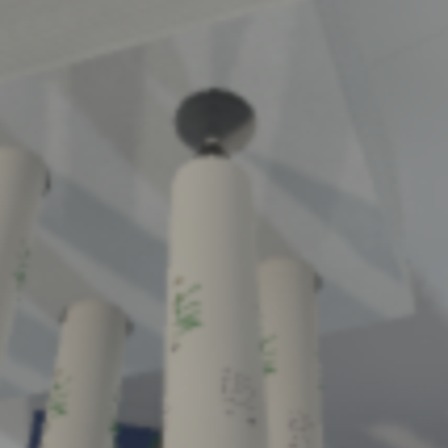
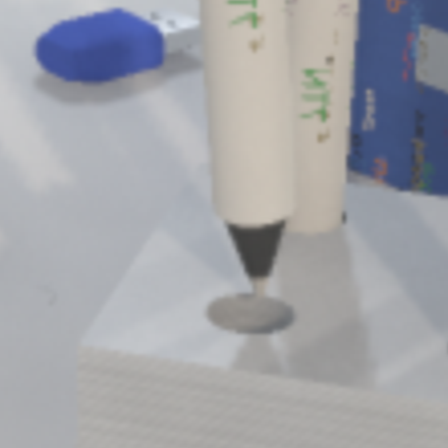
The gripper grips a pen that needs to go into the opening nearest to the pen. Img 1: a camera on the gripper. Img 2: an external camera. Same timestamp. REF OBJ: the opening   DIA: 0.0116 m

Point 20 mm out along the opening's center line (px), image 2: [258, 169]
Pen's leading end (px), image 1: [211, 140]
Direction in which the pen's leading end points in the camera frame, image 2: [0.04, 0.84, 0.53]
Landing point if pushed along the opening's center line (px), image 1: [212, 131]
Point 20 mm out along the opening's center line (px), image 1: [208, 214]
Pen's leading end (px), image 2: [260, 295]
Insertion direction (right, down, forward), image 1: [-0.03, -0.59, 0.81]
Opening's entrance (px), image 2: [250, 313]

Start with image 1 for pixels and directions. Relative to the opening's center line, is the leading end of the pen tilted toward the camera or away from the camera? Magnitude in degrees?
Away, 6.1°

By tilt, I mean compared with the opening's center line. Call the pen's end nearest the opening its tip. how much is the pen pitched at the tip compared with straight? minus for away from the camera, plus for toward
-6.1°
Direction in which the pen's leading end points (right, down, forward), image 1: [-0.09, -0.50, 0.86]
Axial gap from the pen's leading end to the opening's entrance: 2.2 mm
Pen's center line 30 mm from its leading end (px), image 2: [247, 81]

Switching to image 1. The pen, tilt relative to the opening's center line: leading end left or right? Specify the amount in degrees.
Left, 2.7°

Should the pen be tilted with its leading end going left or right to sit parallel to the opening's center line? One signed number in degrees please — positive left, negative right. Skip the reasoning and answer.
-2.7

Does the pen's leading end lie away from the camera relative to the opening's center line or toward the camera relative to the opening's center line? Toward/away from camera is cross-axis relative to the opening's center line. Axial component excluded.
Away
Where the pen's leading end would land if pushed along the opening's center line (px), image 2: [259, 311]
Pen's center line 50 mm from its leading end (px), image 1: [215, 383]
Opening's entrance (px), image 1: [215, 123]
